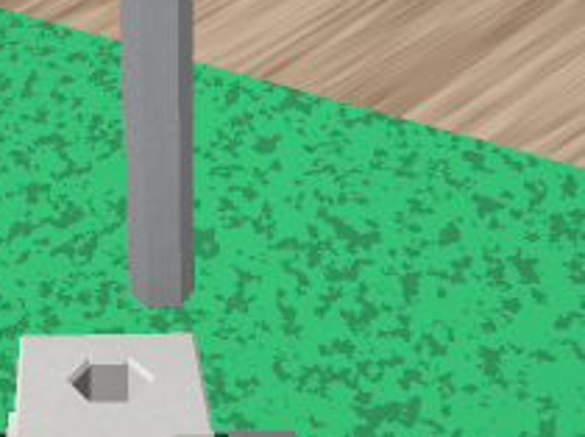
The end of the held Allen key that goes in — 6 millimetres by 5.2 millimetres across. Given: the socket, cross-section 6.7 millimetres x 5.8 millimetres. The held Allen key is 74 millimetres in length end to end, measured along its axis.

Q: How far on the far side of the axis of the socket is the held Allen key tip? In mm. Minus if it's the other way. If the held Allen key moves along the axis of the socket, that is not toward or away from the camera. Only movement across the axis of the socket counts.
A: +9.3
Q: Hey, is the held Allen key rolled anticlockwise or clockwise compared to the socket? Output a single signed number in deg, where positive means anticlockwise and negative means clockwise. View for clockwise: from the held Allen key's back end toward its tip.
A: 0.0
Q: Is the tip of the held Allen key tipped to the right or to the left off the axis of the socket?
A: right
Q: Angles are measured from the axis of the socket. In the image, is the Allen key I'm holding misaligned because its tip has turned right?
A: Yes
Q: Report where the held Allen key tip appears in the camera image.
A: [162, 295]
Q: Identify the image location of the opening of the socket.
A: [110, 379]
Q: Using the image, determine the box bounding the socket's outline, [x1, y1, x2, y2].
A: [74, 359, 147, 399]
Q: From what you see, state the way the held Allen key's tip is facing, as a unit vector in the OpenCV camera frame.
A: [0.04, 0.90, 0.44]
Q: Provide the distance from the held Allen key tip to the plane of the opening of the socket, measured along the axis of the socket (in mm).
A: 3.0
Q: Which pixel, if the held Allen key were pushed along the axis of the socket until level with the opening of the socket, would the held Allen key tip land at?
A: [161, 322]
